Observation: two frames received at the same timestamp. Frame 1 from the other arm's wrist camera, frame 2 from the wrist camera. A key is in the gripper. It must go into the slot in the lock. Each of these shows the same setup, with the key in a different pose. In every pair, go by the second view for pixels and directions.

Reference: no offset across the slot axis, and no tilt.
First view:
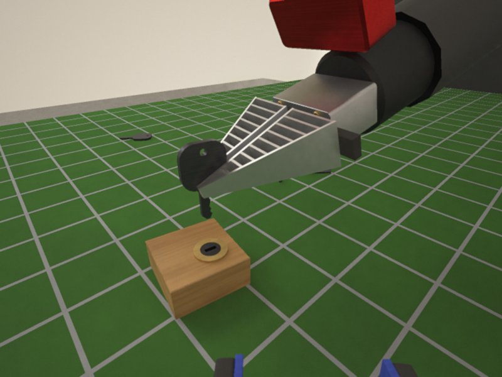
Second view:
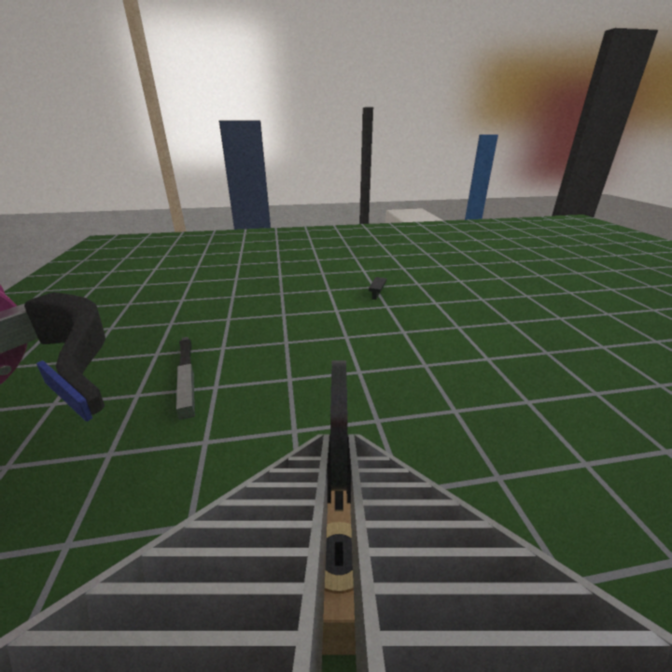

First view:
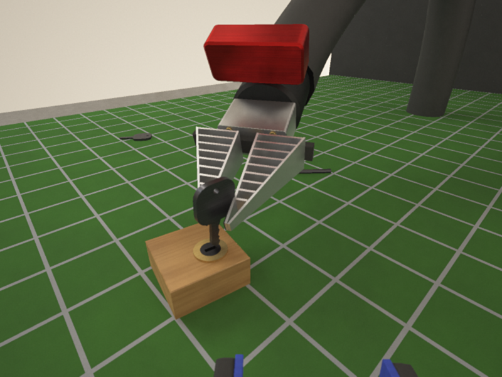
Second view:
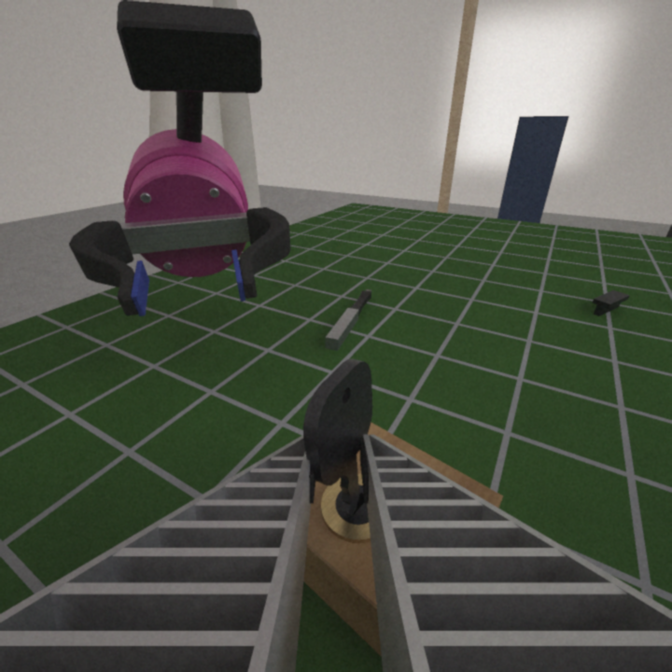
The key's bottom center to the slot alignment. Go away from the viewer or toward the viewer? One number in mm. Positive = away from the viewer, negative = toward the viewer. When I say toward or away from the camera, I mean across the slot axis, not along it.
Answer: 4

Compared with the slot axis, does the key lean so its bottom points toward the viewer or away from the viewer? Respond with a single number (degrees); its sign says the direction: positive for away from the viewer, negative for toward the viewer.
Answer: -2.9

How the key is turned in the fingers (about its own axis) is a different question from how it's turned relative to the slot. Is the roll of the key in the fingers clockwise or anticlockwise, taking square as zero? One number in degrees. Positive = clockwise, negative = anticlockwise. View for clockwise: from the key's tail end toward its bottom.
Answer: 30.0

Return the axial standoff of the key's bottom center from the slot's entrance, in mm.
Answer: 2 mm

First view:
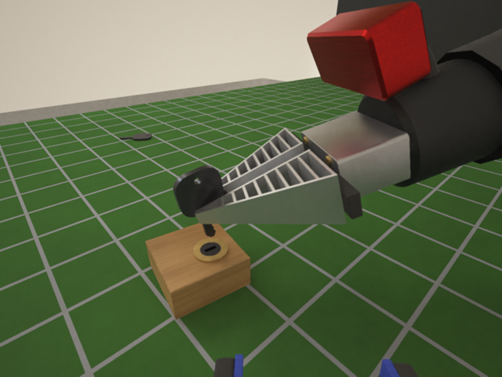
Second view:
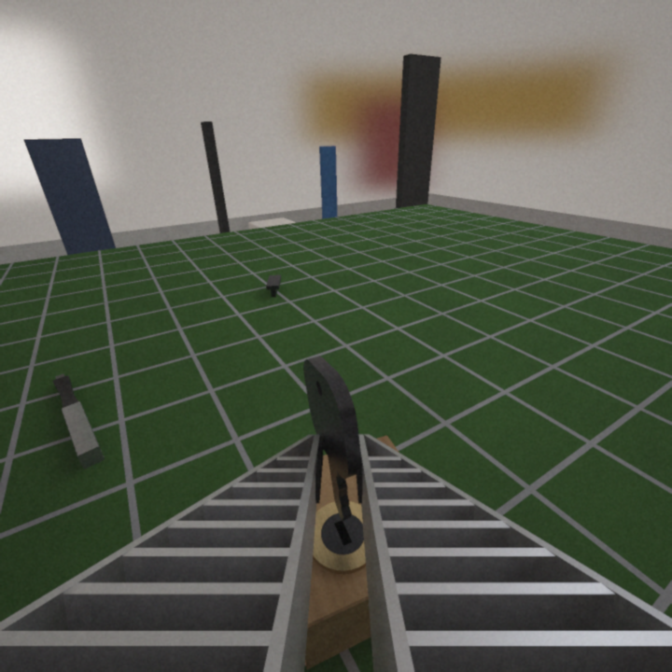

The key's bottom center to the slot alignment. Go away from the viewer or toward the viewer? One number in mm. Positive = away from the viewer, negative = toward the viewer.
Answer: 2

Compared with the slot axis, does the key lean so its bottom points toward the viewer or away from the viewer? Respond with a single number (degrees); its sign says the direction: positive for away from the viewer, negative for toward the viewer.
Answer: -8.3

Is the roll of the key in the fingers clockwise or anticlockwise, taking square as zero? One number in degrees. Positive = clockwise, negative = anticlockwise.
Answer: -22.8

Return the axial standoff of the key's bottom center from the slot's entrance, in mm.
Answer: 10 mm

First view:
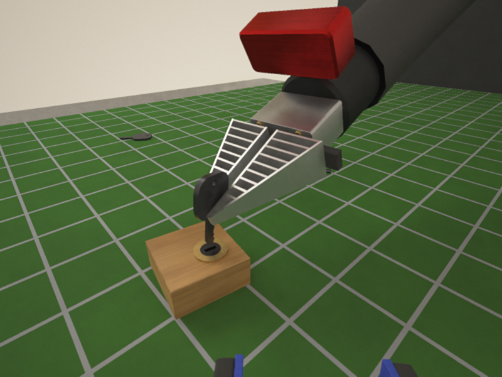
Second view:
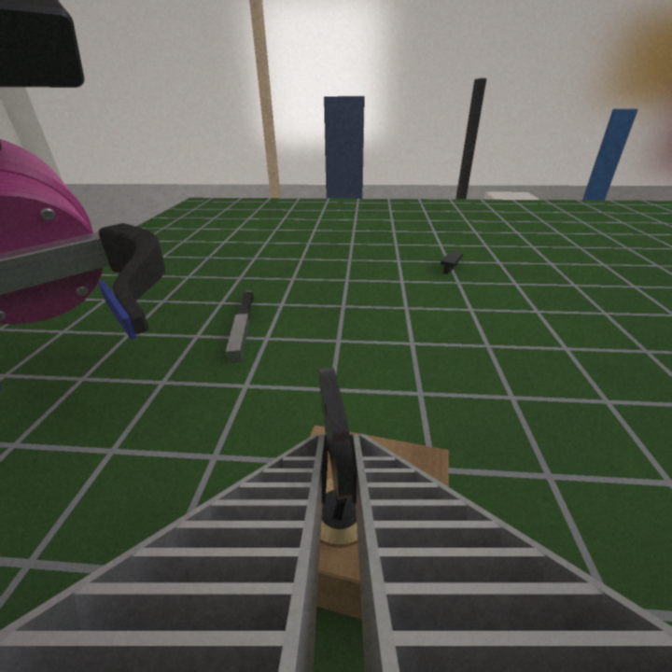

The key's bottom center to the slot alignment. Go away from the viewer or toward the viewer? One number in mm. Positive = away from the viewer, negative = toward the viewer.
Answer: 0

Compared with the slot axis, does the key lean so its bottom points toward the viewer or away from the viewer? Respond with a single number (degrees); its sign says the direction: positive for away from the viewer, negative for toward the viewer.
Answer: 6.2

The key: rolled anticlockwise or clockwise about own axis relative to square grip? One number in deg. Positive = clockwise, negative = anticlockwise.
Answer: -10.3

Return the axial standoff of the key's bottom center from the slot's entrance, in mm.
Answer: 5 mm
